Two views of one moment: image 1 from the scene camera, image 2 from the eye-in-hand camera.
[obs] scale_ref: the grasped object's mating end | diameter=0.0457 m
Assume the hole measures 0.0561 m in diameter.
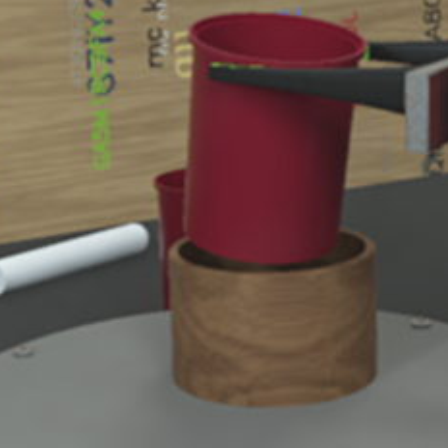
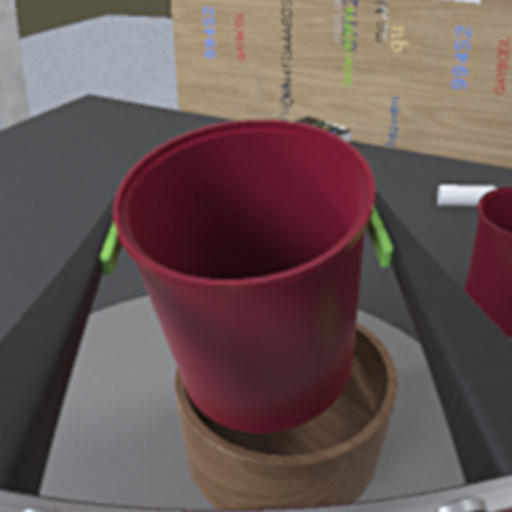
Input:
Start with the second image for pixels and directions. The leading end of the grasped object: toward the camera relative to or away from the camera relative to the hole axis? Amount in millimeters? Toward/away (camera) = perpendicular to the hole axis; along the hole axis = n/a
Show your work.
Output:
The second image: leading end at (266, 358), hole at (286, 373)
The first image: leading end at (261, 231), hole at (272, 247)
Let g be the gap along the axis, d the offset away from the second image's camera, and s the offset to the right in the second image
s ≈ -5.6 mm
In the second image it looks 4.0 mm out along the axis: 0.67 g + 0.75 d + 0.02 s = 4.0
In the first image it looks 4.7 mm out along the axis: 0.97 g + 0.14 d + 0.21 s = 4.7
Solving: g = 6.0 mm, d = 0.1 mm
Answer: Away, 0.1 mm
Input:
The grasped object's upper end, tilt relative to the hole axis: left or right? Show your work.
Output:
Leading end at (266, 358)
50 mm back along its center line: (247, 223)
If it were straight, that would be at (265, 199)
The difference has a component of 17.2 px left
At about 4.75 px/mm, that's 17.2 / 4.75 = 3.6 mm
Its upper end leans asin(3.6 / 50) = 4° that way, so its leading end points right
Answer: Left
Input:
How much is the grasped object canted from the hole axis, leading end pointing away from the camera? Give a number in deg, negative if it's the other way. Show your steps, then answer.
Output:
Leading end at (266, 358)
50 mm back along its center line: (247, 223)
If it were straight, that would be at (265, 199)
The difference has a component of 20.6 px toward the camera
At about 2.41 px/mm, that's 20.6 / 2.41 = 8.5 mm
Its upper end leans asin(8.5 / 50) = 10° that way, so its leading end points away from the camera
Answer: 10
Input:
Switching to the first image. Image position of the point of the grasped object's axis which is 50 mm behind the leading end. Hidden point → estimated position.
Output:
(274, 68)
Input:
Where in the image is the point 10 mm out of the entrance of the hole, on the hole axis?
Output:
(271, 214)
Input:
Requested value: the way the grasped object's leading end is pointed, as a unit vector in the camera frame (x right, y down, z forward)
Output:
[-0.08, 0.97, 0.24]
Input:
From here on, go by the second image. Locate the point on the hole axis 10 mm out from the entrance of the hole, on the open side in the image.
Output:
(287, 348)
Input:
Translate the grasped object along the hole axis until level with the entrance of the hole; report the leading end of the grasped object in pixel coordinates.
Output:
(266, 373)
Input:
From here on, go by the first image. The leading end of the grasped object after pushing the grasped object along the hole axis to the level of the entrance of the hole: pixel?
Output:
(261, 251)
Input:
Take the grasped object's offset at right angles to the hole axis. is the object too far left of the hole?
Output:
yes
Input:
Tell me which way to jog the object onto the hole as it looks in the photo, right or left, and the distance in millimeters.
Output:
Right, 3.1 millimeters
